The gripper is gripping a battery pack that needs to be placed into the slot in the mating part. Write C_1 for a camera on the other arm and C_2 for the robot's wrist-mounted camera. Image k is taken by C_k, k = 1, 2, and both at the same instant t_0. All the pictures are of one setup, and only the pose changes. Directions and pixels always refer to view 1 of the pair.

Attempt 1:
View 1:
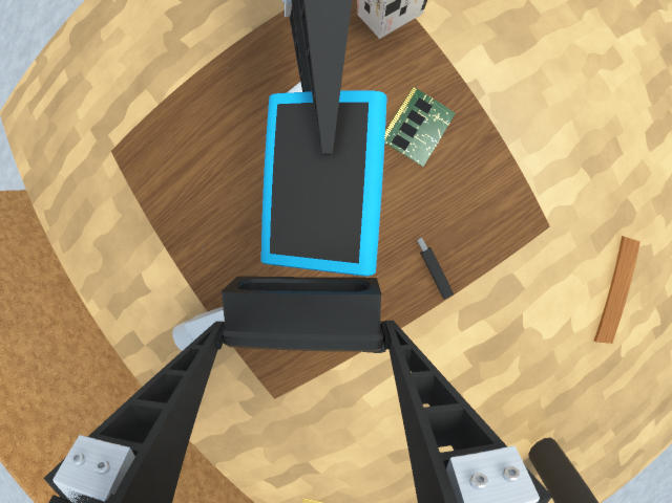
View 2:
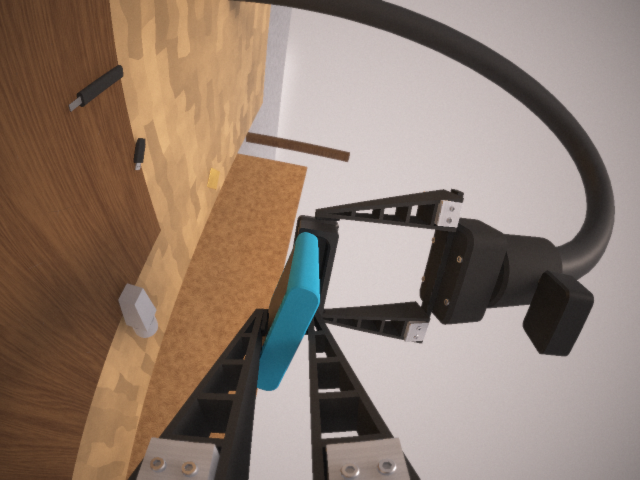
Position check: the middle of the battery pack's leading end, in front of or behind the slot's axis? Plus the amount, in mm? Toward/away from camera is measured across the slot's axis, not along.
Behind, 10.2 mm
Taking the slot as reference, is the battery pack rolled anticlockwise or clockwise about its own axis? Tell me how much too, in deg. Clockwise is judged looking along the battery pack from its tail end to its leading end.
Clockwise, 13°
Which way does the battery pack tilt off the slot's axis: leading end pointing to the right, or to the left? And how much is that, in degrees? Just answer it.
Left, 4°
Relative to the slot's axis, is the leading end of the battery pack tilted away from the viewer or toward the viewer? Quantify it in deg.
Toward, 2°
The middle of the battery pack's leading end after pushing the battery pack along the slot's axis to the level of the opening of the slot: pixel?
(316, 277)

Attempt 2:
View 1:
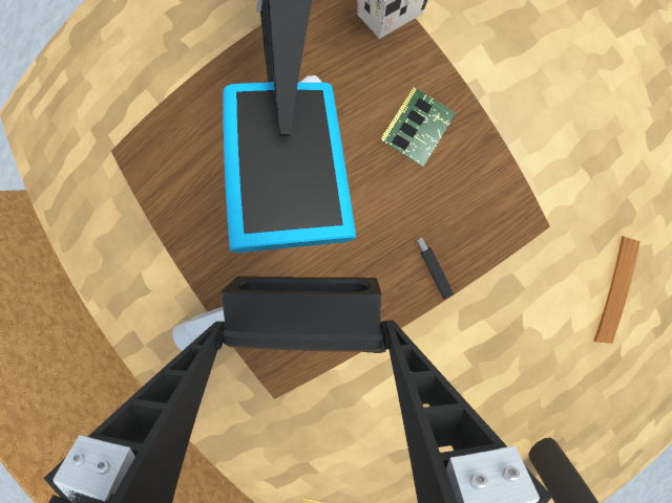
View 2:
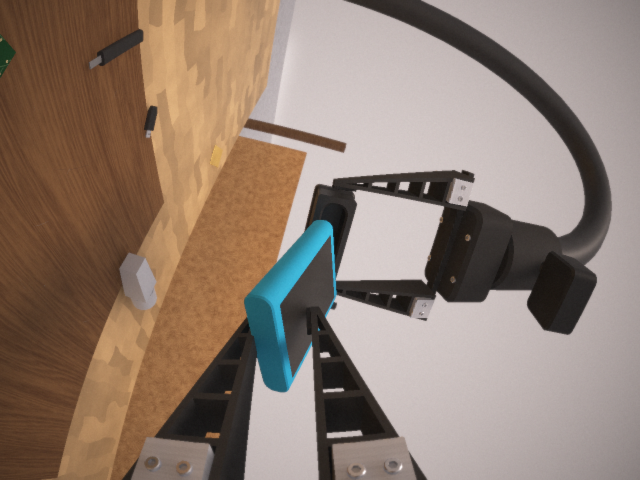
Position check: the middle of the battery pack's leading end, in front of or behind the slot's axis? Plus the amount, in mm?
Behind, 1.4 mm
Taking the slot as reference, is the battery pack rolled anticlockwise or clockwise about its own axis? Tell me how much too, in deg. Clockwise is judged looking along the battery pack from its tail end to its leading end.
Anticlockwise, 17°
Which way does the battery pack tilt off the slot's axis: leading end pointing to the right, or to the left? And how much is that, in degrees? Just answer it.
Right, 6°
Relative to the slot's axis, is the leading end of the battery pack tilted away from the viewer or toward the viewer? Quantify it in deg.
Toward, 20°
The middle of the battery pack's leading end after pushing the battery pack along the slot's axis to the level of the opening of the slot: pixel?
(295, 284)

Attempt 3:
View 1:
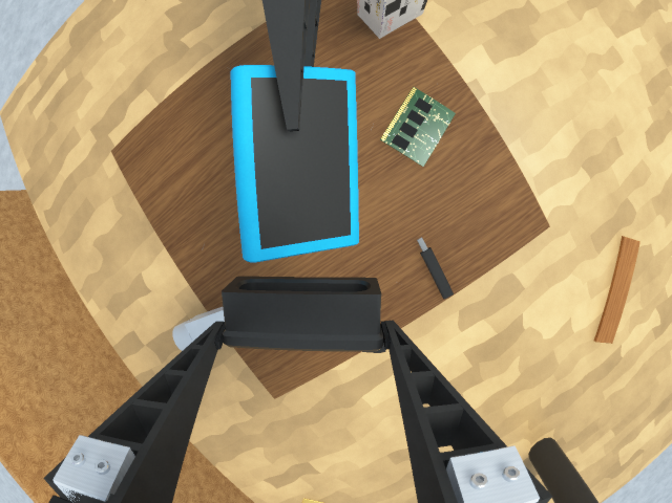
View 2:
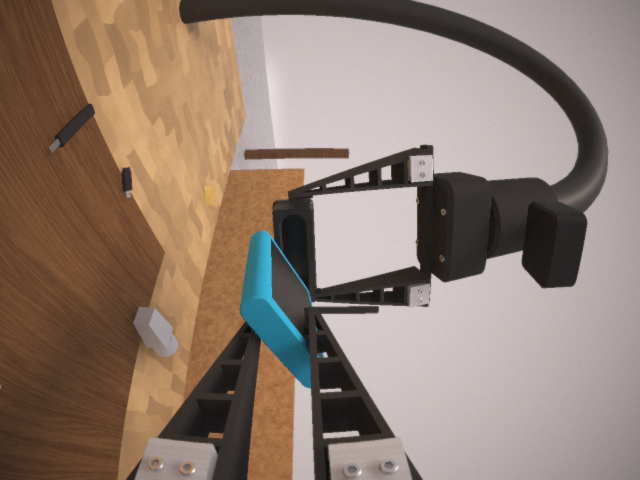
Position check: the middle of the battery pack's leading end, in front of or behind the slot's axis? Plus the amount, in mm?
Behind, 7.7 mm
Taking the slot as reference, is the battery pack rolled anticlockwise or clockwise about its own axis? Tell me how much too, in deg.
Anticlockwise, 28°
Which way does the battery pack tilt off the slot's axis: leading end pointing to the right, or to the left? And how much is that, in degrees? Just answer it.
Right, 2°
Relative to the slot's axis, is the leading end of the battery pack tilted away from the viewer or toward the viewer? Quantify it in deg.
Away, 5°
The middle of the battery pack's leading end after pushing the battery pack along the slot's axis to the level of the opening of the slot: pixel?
(303, 279)

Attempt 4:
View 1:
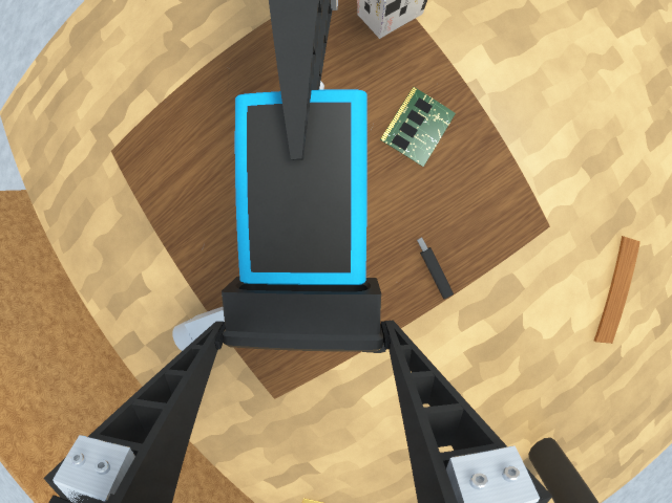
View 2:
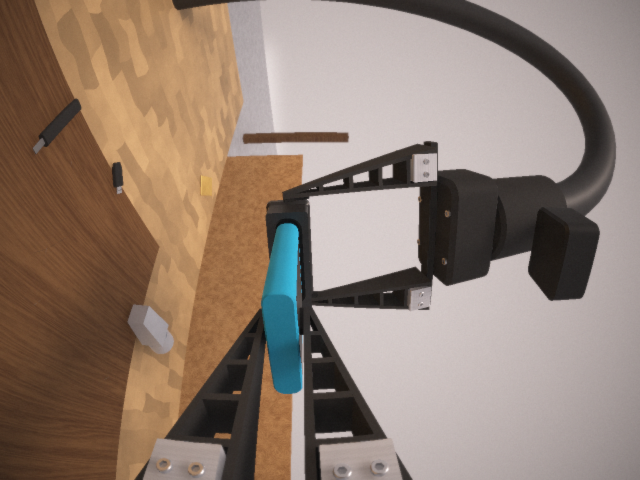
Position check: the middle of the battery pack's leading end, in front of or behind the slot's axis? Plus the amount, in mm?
0.0 mm
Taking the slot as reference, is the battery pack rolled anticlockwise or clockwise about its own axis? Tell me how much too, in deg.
0°
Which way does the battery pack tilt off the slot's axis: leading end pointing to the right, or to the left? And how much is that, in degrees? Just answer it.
0°
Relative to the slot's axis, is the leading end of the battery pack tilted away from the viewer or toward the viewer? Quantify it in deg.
0°
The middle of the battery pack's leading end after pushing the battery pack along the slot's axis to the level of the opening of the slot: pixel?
(302, 284)
